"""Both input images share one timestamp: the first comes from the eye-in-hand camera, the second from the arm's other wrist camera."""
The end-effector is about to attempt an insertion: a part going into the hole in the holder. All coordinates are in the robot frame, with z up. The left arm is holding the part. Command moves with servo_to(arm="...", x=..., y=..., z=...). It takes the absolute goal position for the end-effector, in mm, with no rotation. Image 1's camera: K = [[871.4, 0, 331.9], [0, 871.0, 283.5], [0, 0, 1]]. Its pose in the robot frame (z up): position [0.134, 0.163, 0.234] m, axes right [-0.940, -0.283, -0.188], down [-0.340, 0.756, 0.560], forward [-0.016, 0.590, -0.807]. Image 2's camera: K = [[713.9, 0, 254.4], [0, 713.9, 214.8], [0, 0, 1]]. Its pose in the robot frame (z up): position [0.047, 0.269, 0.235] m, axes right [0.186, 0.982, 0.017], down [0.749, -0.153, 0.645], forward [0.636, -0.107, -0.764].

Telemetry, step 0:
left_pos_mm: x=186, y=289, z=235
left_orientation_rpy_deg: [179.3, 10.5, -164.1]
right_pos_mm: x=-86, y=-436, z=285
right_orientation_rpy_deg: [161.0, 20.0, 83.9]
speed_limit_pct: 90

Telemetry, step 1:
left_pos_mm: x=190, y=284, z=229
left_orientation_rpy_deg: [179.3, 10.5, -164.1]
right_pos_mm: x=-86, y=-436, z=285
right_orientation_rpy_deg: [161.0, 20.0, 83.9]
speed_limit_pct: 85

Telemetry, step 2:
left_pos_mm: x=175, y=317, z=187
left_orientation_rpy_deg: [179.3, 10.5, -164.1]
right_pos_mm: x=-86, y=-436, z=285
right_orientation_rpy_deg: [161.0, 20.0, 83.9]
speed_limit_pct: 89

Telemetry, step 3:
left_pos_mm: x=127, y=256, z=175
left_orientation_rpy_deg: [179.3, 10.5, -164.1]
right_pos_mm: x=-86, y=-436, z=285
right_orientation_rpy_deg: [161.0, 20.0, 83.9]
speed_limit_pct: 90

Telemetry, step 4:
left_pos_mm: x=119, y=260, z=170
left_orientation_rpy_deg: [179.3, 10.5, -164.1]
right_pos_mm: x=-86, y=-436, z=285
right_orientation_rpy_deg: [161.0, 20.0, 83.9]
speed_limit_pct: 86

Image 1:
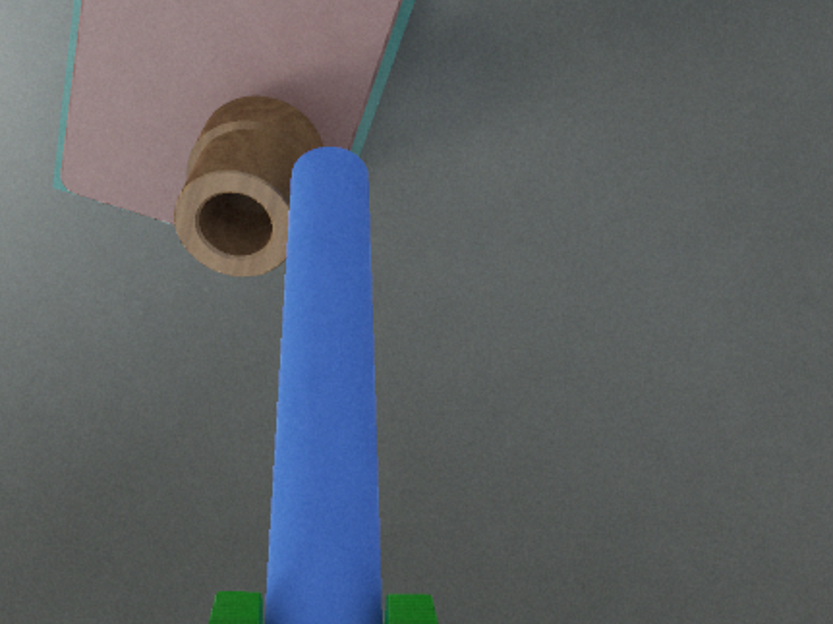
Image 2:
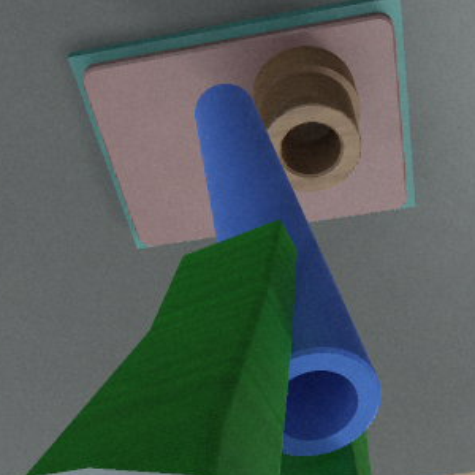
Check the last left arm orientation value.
[179.3, 10.5, -164.1]
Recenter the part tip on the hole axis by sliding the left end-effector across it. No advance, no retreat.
servo_to(arm="left", x=134, y=279, z=171)
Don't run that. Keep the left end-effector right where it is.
servo_to(arm="left", x=119, y=260, z=170)
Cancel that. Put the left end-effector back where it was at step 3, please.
servo_to(arm="left", x=127, y=256, z=175)
